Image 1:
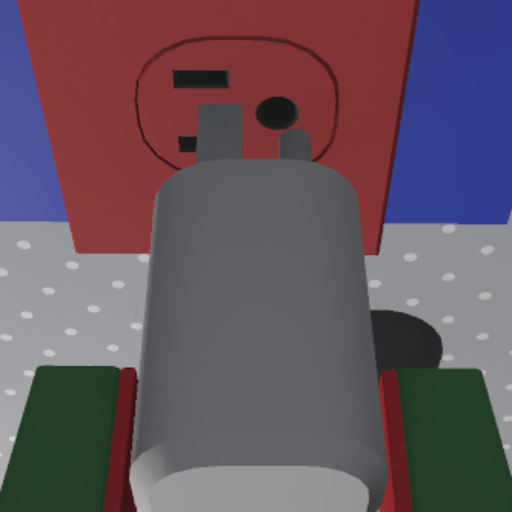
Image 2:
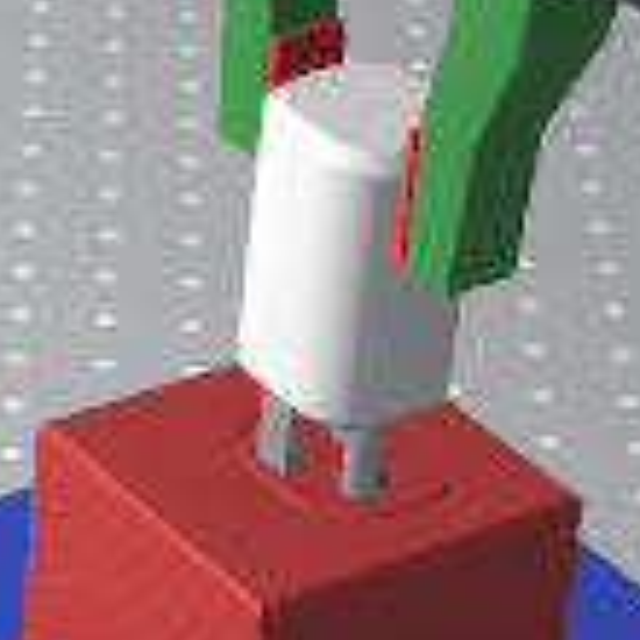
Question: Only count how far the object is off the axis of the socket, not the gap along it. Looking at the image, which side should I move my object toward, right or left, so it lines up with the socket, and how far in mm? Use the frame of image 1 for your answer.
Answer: Left, 2.7 mm

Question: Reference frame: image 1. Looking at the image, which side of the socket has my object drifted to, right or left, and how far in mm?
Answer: Right, 2.7 mm

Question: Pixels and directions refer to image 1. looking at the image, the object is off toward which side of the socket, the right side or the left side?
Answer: the right side

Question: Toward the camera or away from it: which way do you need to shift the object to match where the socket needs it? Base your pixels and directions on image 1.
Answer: Toward

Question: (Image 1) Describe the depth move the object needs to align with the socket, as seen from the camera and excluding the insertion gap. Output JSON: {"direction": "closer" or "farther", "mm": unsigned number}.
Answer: {"direction": "closer", "mm": 4.6}

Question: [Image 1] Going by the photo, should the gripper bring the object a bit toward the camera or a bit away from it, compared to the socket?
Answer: A bit toward the camera, 4.6 mm.
